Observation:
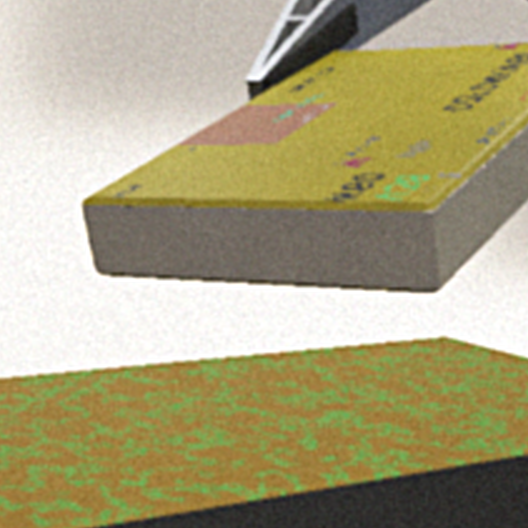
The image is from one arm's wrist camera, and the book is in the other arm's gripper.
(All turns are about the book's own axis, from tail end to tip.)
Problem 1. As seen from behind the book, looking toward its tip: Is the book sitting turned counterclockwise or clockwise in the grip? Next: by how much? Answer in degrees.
Clockwise, 4.2 degrees

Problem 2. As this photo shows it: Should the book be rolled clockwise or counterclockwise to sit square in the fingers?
Clockwise

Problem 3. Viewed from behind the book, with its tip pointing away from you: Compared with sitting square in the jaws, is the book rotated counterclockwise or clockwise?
Clockwise

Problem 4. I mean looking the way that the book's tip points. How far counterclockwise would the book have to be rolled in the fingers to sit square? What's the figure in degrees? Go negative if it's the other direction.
4.2
